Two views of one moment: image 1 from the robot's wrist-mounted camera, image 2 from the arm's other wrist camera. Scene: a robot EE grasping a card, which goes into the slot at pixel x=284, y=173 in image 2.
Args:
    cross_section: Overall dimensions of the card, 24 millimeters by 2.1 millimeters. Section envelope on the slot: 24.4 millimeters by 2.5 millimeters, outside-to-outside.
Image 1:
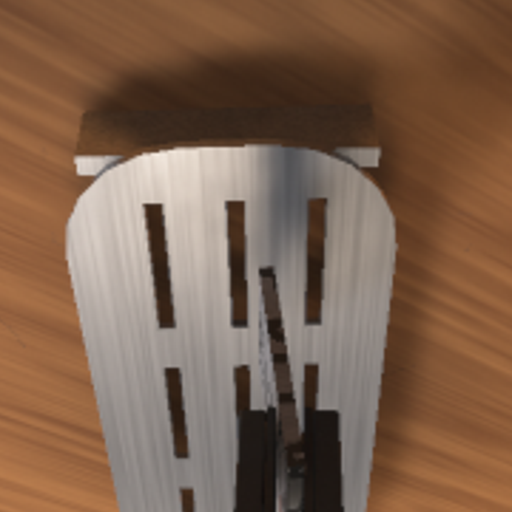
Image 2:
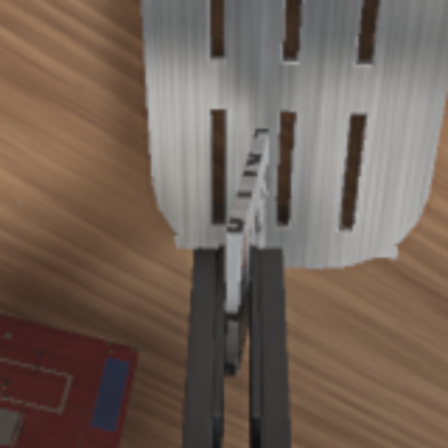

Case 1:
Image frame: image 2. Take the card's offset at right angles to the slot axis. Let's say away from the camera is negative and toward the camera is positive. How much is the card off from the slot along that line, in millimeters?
+2 mm

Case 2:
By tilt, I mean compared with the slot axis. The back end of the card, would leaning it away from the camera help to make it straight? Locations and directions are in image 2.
Yes

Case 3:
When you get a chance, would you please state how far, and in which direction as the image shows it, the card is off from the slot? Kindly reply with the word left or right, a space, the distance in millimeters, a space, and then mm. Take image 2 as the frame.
left 4 mm

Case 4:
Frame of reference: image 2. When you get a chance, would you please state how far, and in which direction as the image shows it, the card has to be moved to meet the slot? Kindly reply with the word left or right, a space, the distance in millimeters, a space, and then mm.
right 4 mm

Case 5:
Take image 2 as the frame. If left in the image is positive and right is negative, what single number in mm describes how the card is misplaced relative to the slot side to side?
+4 mm

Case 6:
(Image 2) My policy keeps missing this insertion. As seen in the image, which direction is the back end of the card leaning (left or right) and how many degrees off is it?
Left, 4.5 degrees

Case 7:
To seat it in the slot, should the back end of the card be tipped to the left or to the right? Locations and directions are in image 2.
right

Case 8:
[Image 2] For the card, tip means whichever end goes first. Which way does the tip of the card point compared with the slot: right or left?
Right
